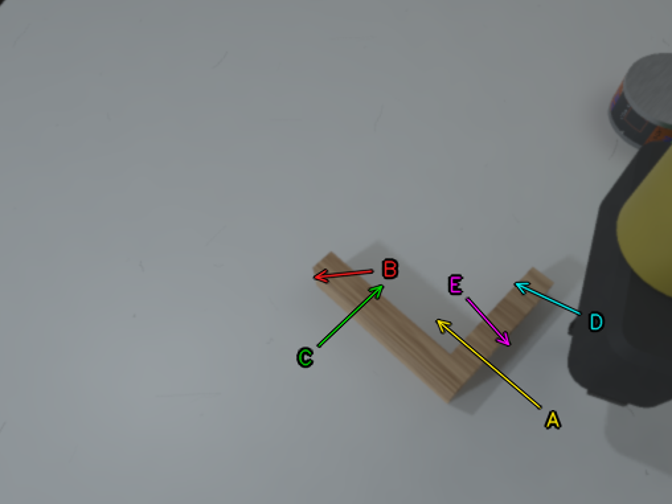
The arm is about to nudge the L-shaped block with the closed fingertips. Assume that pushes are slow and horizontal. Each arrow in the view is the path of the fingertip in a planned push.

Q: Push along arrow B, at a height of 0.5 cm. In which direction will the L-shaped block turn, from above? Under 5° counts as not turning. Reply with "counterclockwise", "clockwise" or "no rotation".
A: counterclockwise
